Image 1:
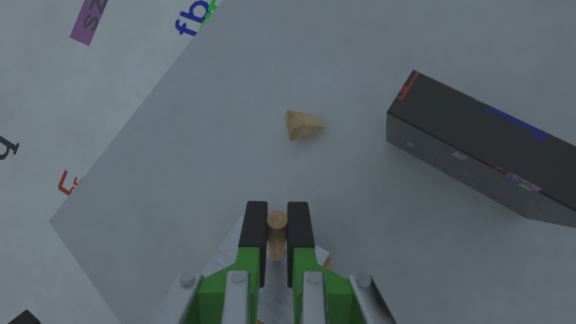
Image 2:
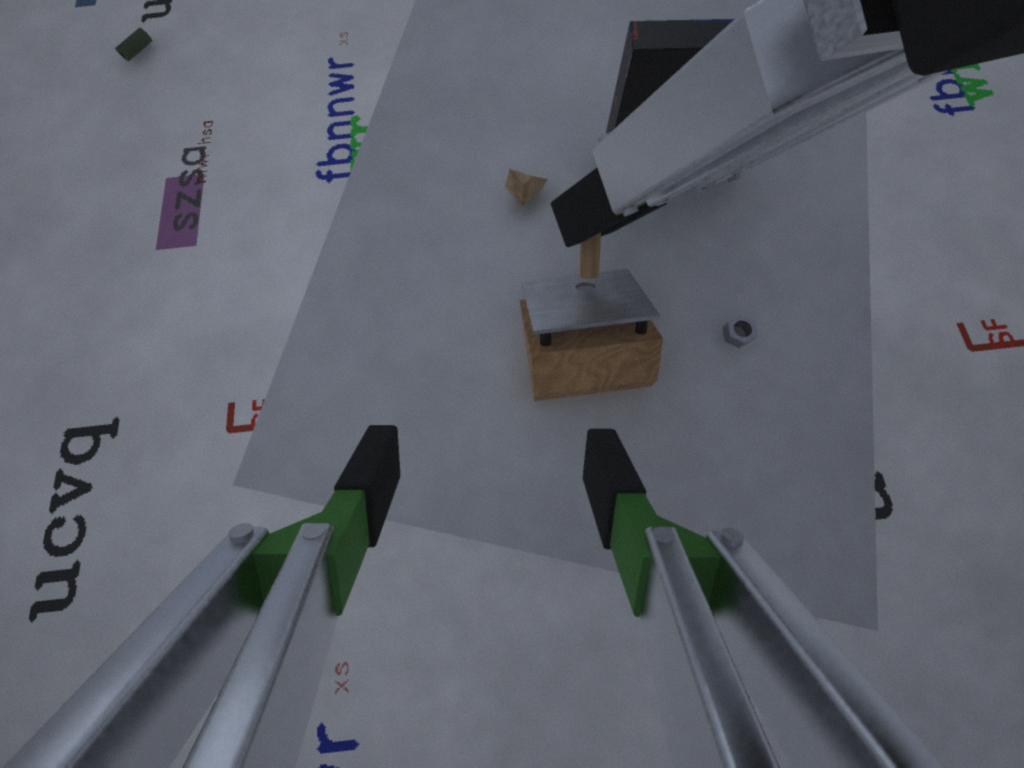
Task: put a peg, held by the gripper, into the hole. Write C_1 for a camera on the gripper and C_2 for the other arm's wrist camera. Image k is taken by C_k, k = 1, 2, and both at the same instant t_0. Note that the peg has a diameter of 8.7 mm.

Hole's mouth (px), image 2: (585, 286)
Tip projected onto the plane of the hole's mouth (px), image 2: (589, 288)
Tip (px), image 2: (589, 275)
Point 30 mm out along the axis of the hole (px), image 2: (586, 223)

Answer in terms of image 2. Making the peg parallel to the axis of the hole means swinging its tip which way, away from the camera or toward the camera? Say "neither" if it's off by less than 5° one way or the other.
neither
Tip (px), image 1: (276, 252)
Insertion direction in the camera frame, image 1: [0.00, 0.59, 0.81]
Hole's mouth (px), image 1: (277, 252)
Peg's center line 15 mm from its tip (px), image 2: (590, 242)

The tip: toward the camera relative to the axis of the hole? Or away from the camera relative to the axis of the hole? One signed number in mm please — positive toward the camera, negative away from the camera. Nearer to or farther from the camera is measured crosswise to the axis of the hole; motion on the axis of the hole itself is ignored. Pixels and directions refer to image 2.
2.3
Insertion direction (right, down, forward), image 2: [0.09, 0.79, 0.61]
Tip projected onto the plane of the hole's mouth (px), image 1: (277, 257)
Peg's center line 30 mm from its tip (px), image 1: (277, 226)

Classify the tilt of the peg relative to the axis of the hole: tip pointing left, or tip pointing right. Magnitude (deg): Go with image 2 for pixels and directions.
Left, 1°
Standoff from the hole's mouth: 6.8 mm
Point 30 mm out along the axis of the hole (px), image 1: (275, 227)
